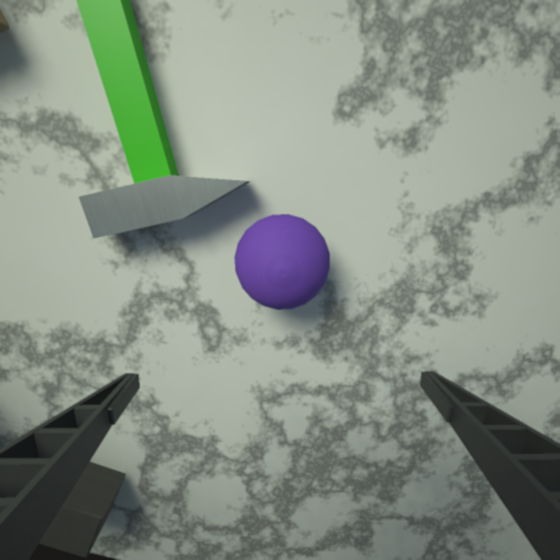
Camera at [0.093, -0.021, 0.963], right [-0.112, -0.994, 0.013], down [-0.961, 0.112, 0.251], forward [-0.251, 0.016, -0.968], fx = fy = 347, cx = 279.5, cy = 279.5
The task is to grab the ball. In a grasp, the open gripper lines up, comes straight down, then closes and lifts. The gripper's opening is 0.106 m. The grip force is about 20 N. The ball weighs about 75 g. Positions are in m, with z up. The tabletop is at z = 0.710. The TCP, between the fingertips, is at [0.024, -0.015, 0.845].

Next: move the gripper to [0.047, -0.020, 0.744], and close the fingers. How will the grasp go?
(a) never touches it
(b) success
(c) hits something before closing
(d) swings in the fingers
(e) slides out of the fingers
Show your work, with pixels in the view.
Open fingertips: [199, 263] and [364, 263]
Their height above the table: 0.034 m
Way in: clear.
The fingers overlap it by 0.028 m from their tips.
Width at the pads: 0.060 m
Once gripped, the pads press on it about 10° from head-on.
Weight: about 75 g
Center of mass: [282, 262], 0.001 m horizontally from the middle of where it's gripped
The pads can hold that.
Answer: b

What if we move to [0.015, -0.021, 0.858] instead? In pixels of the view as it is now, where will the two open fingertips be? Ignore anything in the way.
[148, 419] and [451, 416]

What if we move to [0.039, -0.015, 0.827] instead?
[148, 324] and [402, 323]

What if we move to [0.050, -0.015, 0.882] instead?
[65, 365] and [475, 363]

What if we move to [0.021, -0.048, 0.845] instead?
[228, 377] and [507, 376]
